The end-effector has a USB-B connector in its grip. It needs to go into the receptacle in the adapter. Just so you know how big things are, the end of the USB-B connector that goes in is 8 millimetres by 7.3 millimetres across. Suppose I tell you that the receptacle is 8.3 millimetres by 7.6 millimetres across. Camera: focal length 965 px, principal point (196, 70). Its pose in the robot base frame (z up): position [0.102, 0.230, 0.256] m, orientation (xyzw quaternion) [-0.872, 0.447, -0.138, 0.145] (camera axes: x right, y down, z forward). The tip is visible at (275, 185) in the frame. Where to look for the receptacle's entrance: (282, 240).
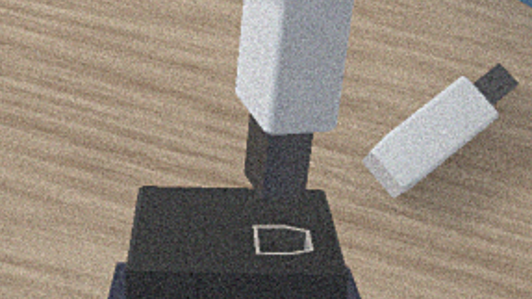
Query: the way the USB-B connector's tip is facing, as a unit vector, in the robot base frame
[-0.58, -0.41, -0.70]
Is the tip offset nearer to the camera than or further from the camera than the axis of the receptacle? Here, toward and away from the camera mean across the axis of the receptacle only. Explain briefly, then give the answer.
Tip at (275, 185), receptacle at (282, 240)
Gap along the axis ≈ 10.4 mm
Pushed straight in, it lands at (272, 249)
Its miss has a component of 10.0 px nearer to the camera
Scale that way ≈ 3.06 px/mm
Offset = 10.0 / 3.06 = 3.3 mm
So: Nearer
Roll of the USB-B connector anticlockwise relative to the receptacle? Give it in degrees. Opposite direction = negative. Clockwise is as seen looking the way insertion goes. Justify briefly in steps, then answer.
Across its tip, its midline runs from (252, 187) to (298, 183)
Matched to the receptacle, that would run from (251, 184) to (300, 187)
So it's rolled about 17° anticlockwise
So: 17
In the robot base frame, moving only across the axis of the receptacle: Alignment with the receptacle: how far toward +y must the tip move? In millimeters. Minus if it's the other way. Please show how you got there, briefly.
Move to the right ≈ 1.4 mm, along [0.49, -0.85, 0.18]
Move further from the camera ≈ 3.3 mm, along [0.63, 0.20, -0.75]
y: 1.4 × -0.85 + 3.3 × 0.2 = -0.5 mm
So: -0.5
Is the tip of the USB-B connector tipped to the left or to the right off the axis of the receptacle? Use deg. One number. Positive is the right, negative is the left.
-3
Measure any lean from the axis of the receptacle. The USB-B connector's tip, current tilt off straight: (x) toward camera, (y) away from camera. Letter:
y
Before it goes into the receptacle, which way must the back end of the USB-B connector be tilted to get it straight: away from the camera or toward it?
The back end must be tilted 5° away from the camera.
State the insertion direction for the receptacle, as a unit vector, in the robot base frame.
[-0.61, -0.48, -0.63]
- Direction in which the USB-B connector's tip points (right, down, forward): [-0.07, 0.92, 0.38]
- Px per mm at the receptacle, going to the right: 6.6
